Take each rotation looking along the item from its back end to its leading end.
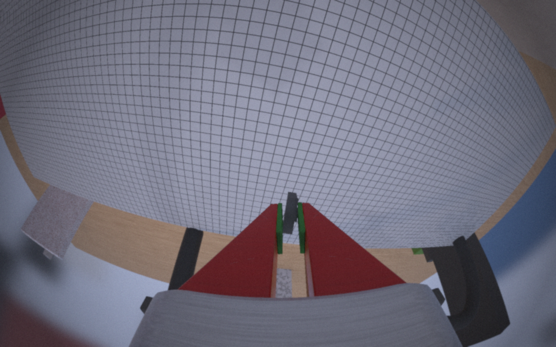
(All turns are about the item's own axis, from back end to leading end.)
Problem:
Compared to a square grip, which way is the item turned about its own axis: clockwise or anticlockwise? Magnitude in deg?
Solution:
11 degrees clockwise

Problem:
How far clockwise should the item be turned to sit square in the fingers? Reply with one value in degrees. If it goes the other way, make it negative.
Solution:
-11
